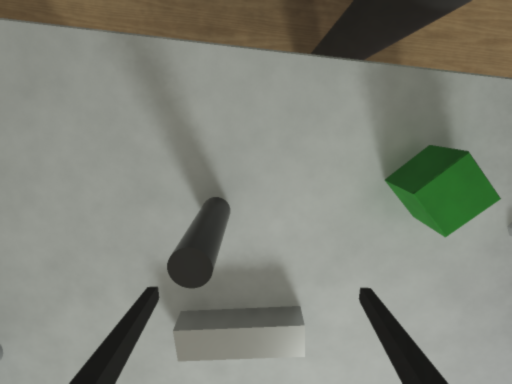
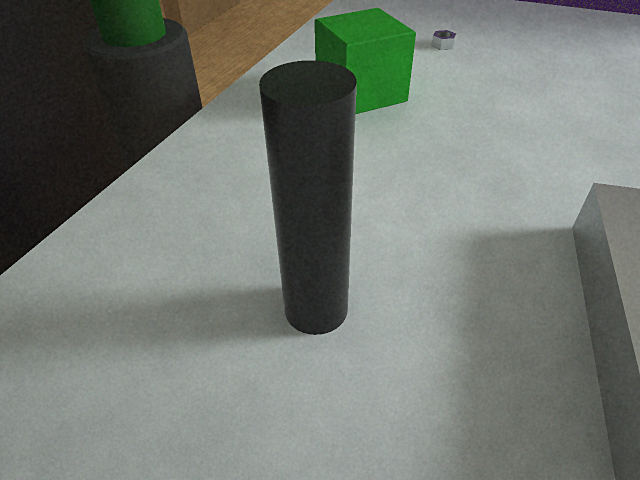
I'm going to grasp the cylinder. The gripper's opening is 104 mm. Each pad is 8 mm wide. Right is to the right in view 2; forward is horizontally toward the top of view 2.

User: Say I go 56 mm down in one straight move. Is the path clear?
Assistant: No.
